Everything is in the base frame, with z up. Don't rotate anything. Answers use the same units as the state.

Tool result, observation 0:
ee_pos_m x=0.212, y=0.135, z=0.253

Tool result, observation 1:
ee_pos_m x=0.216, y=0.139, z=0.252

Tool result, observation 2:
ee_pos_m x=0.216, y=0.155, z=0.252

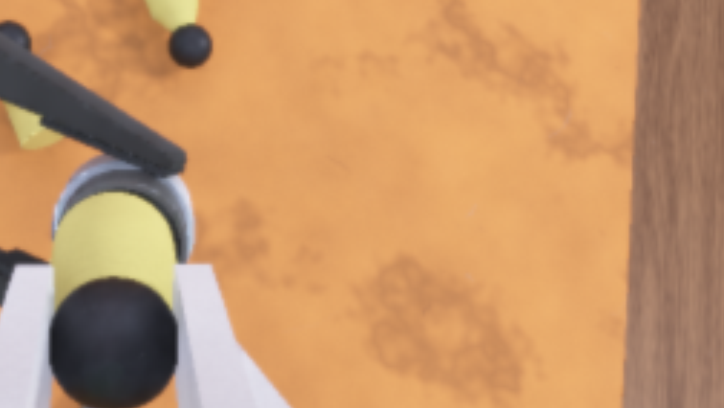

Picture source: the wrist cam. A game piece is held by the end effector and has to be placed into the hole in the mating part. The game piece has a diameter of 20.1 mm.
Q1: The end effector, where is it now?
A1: x=0.216, y=0.155, z=0.252
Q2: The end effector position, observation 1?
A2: x=0.216, y=0.139, z=0.252
